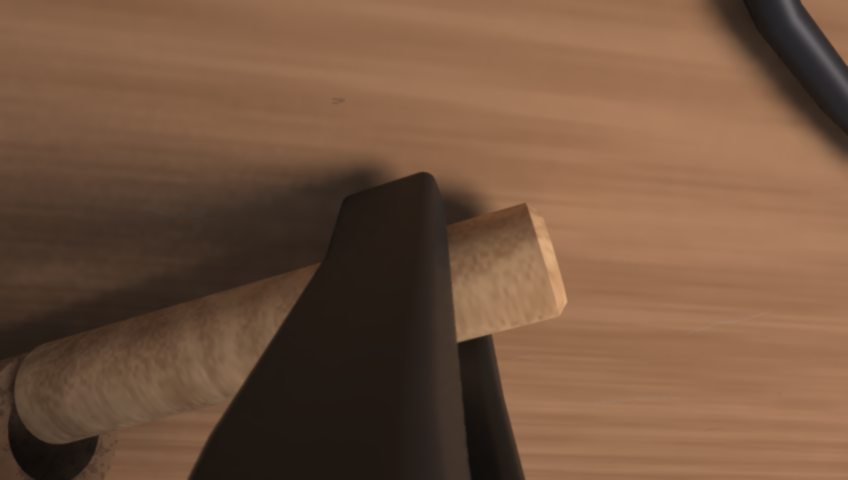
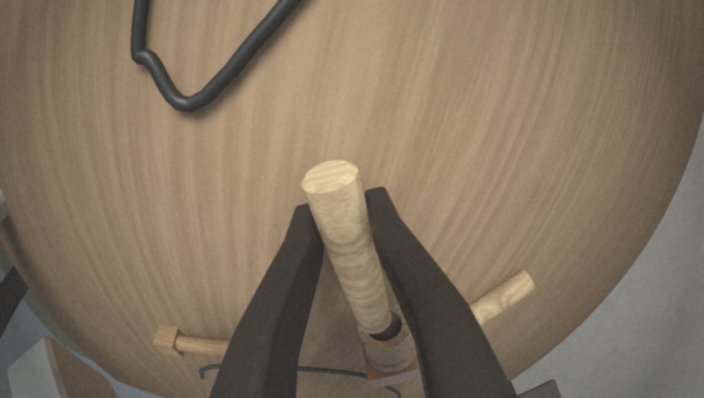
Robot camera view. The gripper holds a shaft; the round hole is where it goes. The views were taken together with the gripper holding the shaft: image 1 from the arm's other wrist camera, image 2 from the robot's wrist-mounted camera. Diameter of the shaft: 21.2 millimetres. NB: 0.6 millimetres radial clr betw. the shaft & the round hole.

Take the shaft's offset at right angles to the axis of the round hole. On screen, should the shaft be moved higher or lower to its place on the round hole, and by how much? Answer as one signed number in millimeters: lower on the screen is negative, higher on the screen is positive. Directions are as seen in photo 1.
-6.9 mm
